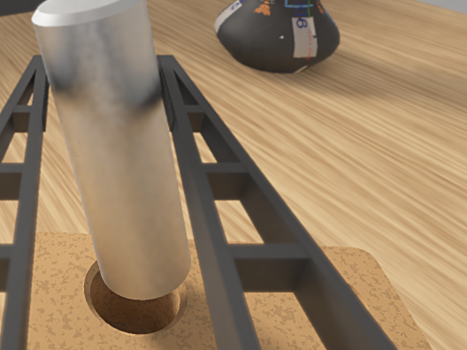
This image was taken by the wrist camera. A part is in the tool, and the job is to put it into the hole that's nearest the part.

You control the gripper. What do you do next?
Tilt the part's back end 13.9° to the right, pivoting on its tip. Move the part 3 mm to the left and 2 mm nearer to the camera. Then guide it straight in.
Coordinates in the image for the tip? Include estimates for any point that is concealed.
(145, 267)
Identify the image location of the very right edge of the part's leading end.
(185, 266)
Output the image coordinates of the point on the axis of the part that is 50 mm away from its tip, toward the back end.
(114, 126)
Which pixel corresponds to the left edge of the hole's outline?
(90, 281)
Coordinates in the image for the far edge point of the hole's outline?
(138, 254)
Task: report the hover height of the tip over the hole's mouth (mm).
8 mm
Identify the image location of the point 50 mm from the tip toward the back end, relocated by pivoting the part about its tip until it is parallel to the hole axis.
(160, 129)
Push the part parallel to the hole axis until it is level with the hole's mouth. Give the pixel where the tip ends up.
(143, 285)
